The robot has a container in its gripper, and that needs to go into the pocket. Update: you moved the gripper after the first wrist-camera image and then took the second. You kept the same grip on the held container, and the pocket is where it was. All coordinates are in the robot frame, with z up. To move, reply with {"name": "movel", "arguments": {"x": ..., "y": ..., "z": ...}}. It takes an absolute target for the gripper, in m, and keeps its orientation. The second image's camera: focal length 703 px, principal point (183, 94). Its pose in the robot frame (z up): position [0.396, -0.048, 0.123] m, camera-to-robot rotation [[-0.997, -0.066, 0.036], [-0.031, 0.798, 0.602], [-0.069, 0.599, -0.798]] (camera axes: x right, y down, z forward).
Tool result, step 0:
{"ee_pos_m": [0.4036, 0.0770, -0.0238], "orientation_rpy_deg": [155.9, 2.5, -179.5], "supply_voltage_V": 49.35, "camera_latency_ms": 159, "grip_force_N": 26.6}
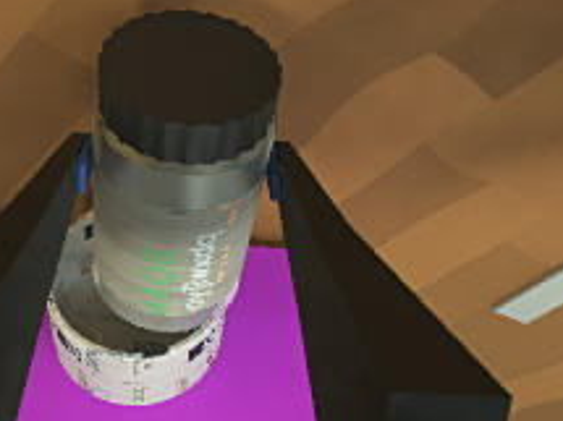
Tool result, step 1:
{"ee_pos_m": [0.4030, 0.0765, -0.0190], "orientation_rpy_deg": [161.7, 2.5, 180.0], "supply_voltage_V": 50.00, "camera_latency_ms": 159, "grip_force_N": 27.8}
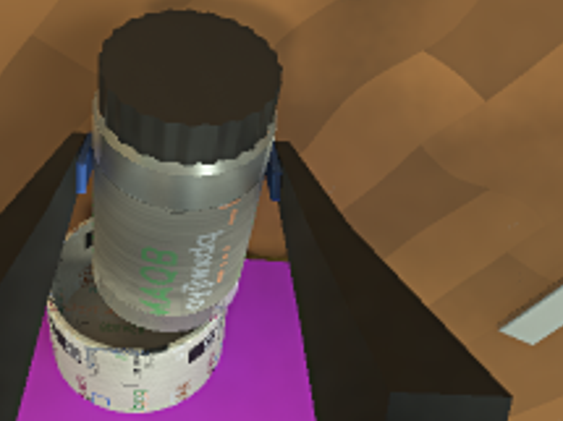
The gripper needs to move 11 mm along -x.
{"name": "movel", "arguments": {"x": 0.3920, "y": 0.0765, "z": -0.0190}}
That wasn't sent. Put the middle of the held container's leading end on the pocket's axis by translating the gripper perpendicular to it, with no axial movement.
{"name": "movel", "arguments": {"x": 0.4121, "y": 0.0765, "z": -0.0204}}
